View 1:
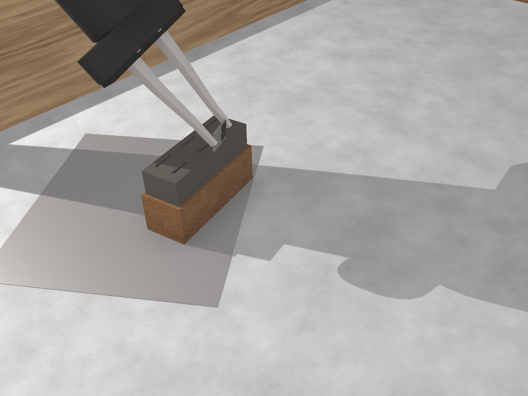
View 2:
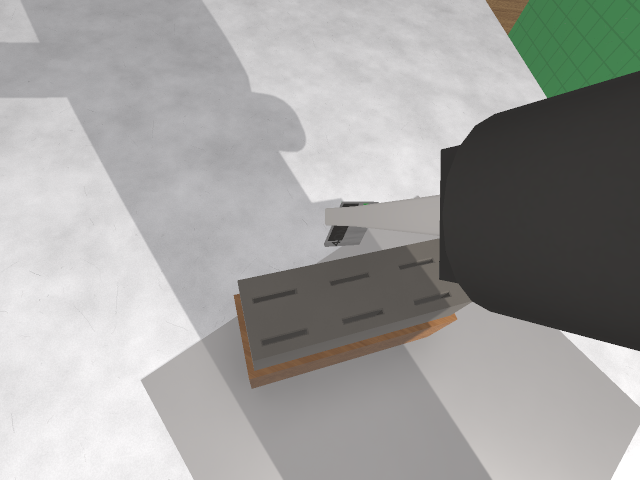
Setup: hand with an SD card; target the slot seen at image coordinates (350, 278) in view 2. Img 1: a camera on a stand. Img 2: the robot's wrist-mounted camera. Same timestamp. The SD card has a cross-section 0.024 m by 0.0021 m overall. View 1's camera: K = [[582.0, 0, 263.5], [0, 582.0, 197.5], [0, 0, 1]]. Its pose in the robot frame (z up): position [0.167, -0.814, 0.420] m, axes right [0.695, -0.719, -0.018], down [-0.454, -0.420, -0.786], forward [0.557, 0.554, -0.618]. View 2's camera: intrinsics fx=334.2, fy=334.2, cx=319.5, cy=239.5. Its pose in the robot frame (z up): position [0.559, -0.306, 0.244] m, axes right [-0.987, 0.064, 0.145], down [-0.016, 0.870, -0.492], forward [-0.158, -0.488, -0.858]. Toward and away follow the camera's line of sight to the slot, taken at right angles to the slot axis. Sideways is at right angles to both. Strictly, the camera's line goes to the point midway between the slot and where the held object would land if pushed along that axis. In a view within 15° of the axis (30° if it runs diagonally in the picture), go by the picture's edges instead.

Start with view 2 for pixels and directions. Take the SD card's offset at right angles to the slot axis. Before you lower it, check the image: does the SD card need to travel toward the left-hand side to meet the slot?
No
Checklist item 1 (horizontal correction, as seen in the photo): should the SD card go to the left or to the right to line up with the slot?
Right
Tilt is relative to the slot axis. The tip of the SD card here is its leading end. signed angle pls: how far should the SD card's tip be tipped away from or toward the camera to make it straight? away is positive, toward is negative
+21°
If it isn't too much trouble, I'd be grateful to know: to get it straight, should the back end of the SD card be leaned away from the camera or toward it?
Toward
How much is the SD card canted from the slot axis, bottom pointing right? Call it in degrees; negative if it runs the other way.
-1
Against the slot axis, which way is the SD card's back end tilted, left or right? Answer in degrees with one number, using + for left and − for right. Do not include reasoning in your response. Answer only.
-1
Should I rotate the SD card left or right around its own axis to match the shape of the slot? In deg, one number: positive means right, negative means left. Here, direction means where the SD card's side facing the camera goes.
-2
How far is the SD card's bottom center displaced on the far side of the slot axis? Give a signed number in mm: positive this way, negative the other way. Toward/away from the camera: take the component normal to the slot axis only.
13.8
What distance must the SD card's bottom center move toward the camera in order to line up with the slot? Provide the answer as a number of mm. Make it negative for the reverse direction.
13.8
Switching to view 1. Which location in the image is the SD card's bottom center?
(219, 145)
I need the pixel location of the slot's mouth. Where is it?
(205, 146)
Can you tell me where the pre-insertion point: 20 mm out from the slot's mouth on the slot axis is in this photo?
(203, 131)
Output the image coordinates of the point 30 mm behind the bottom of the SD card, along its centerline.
(219, 128)
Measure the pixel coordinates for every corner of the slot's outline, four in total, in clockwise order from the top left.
(197, 151), (210, 141), (212, 141), (199, 152)
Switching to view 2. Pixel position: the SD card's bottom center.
(341, 244)
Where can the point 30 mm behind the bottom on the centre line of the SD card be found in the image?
(360, 205)
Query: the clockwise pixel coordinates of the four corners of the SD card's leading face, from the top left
(323, 244), (357, 242), (359, 245), (324, 247)
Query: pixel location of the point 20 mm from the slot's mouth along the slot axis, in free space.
(358, 264)
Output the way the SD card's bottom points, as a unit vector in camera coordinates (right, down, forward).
[-0.30, 0.72, 0.62]
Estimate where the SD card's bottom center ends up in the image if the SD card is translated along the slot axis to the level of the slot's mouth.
(339, 250)
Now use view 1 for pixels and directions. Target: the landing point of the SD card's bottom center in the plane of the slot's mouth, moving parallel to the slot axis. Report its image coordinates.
(219, 151)
